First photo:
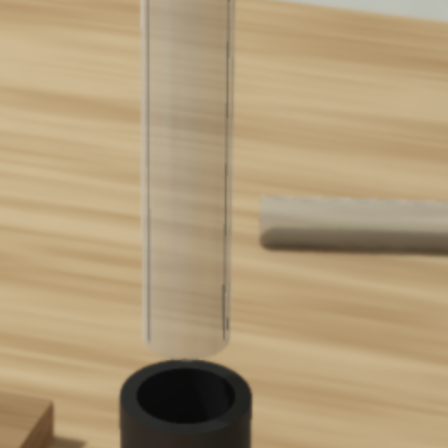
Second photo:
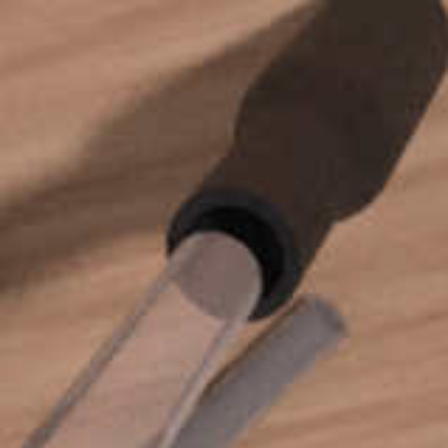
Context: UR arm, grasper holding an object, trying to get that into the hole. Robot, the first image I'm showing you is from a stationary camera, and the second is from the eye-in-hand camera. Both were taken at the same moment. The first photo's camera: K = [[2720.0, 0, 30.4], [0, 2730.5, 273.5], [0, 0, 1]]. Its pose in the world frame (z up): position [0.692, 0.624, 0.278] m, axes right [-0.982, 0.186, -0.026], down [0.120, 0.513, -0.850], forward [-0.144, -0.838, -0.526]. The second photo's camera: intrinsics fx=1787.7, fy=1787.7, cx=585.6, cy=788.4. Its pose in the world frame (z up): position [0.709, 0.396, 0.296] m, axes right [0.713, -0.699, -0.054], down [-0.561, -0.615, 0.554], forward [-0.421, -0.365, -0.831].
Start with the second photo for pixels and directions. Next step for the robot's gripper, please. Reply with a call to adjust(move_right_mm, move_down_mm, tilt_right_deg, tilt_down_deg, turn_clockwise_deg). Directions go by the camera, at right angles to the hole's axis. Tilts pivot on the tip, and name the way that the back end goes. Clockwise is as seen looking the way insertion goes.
adjust(0.1, 0.2, 0, 0, 0)
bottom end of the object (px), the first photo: (186, 336)
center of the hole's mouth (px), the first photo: (185, 395)
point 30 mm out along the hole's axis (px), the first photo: (186, 152)
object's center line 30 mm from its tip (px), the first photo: (187, 85)
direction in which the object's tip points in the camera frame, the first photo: [0.02, 0.85, 0.52]
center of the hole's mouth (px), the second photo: (233, 256)
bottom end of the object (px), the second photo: (215, 278)
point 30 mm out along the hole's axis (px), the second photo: (162, 357)
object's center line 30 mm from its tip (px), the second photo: (139, 388)
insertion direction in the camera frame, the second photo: [0.05, -0.55, 0.83]
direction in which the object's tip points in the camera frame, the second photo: [0.05, -0.56, 0.83]
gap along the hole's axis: 7.7 mm
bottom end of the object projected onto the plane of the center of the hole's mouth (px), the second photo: (232, 254)
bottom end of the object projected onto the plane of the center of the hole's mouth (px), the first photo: (185, 396)
